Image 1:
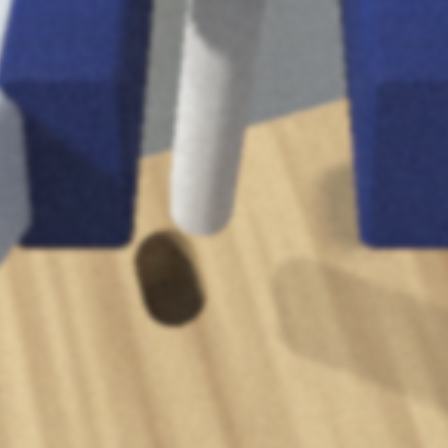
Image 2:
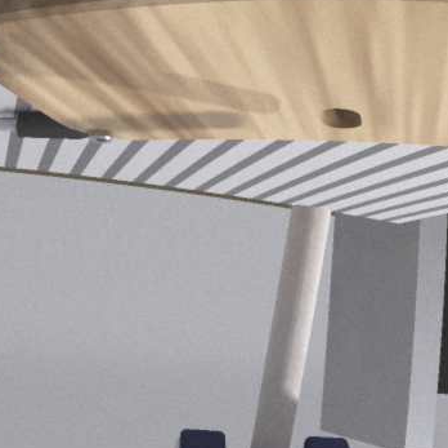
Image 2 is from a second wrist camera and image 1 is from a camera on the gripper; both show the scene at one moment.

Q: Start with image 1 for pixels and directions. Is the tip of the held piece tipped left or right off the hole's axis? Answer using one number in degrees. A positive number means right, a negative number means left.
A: -6
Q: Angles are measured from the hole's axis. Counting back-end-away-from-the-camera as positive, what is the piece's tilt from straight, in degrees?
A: 6 degrees
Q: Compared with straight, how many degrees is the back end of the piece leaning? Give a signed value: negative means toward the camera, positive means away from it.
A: +6°
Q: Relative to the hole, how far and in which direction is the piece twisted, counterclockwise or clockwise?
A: It's twisted 17° clockwise.
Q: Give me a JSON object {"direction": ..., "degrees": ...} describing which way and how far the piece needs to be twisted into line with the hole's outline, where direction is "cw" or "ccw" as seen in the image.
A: {"direction": "ccw", "degrees": 17}
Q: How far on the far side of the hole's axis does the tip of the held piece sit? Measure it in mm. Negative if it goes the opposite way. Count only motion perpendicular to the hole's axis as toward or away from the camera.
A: 2.2
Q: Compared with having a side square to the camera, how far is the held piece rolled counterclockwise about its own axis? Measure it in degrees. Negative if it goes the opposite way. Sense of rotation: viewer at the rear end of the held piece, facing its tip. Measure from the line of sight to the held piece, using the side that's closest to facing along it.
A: 6
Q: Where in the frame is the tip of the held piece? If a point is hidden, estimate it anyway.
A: [202, 190]
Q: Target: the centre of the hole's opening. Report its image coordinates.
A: [170, 277]
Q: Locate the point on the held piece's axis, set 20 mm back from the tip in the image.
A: [220, 52]
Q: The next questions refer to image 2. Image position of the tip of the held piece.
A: [311, 209]
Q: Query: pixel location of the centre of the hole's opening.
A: [341, 118]
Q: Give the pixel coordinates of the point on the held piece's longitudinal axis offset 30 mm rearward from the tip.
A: [275, 416]
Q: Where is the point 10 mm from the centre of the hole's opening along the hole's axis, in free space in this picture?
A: [337, 186]
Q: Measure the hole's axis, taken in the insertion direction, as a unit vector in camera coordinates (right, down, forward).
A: [0.07, -1.00, -0.01]
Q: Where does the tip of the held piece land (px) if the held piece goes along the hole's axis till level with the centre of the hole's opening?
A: [316, 121]
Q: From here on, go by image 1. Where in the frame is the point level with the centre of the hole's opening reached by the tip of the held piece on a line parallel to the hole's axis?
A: [205, 248]
